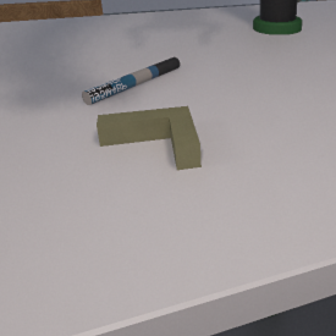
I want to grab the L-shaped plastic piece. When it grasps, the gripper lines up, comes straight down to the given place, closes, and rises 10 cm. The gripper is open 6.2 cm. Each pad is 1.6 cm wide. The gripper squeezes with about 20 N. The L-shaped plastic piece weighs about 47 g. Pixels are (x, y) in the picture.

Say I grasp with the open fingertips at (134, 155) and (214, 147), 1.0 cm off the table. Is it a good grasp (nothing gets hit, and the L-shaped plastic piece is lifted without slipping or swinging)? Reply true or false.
true
